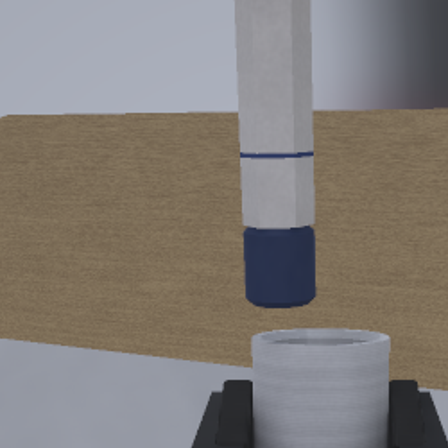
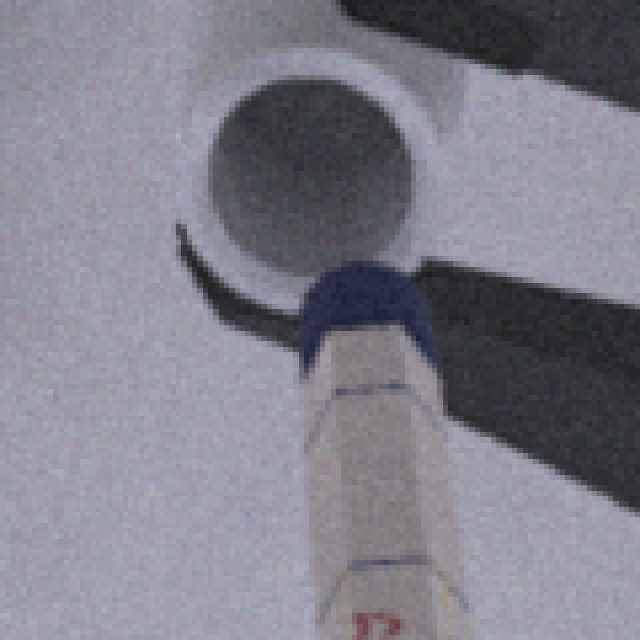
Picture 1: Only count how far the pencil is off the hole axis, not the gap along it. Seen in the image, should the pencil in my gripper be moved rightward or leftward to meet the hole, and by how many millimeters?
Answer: Rightward, 6 mm

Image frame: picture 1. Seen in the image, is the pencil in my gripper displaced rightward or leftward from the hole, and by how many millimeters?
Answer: Leftward, 6 mm

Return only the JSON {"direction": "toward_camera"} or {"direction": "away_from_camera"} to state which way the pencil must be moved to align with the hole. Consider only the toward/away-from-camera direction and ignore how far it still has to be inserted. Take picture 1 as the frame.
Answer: {"direction": "away_from_camera"}

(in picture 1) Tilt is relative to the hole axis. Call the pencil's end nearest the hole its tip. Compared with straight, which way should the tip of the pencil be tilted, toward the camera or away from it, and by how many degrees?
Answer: Toward the camera, 5°

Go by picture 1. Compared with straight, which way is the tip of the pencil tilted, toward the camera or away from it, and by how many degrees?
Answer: Away from the camera, 5°
